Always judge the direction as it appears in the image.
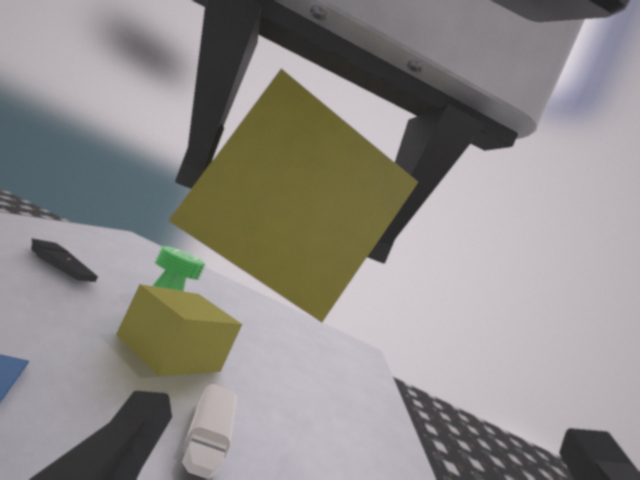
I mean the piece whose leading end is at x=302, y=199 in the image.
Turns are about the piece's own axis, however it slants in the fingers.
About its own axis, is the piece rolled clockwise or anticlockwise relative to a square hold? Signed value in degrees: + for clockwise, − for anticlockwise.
14.3
